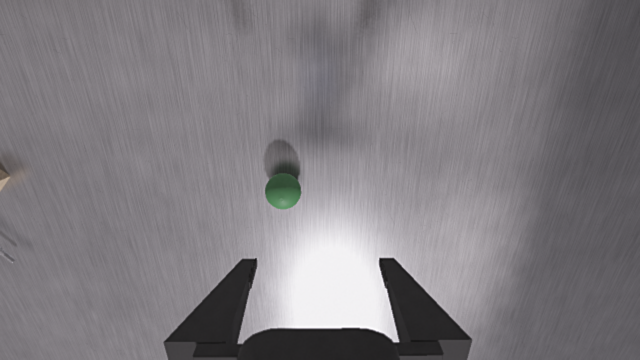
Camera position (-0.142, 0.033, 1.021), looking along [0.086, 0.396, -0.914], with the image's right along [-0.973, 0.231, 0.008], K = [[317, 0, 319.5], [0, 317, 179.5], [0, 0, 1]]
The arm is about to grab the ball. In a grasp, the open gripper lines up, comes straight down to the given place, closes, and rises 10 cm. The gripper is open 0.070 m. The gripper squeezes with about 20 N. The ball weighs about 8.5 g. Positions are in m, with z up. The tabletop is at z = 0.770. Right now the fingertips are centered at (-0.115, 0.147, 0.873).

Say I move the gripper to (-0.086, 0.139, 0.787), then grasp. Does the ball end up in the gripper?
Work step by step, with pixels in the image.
Open fingertips: (238, 193) and (323, 193)
Their height above the table: 0.017 m
Way in: clear.
The fingers overlap it by 0.013 m from their tips.
Width at the pads: 0.028 m
Once gripped, the pads press on it about 10° from head-on.
Weight: about 8.5 g
Center of mass: (283, 191), 0.001 m horizontally from the middle of where it's gripped
The pads can hold that.
Answer: Yes
